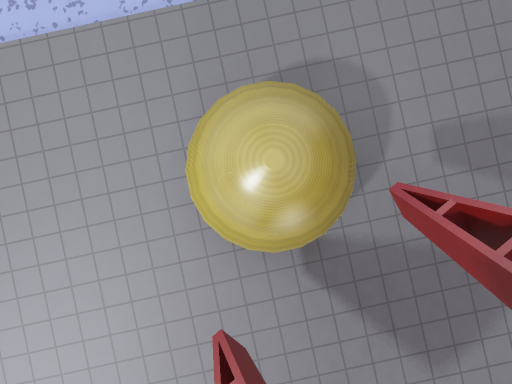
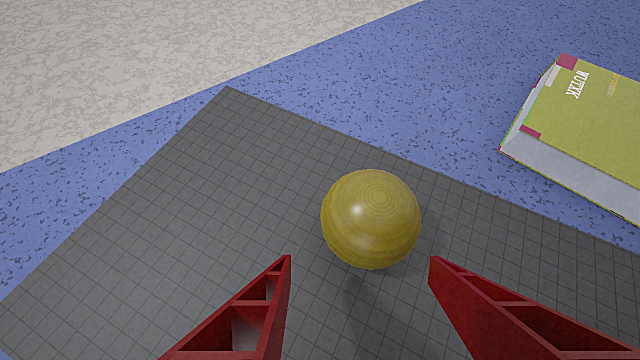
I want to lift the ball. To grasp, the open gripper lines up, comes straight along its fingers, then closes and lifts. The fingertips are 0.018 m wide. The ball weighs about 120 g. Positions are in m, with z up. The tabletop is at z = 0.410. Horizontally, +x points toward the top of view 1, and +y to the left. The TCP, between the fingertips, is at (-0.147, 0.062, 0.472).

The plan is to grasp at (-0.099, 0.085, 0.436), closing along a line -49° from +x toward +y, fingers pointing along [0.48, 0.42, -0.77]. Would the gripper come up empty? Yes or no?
No
